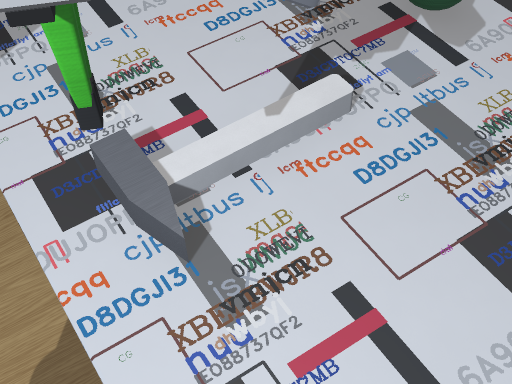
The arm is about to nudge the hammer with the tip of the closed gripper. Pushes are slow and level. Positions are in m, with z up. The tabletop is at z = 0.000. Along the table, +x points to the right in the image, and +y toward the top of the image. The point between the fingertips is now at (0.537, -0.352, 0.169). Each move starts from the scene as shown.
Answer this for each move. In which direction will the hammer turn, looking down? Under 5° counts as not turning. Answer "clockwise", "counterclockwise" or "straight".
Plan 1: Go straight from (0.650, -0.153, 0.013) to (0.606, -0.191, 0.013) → straight
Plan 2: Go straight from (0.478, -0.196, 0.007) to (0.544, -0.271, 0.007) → straight
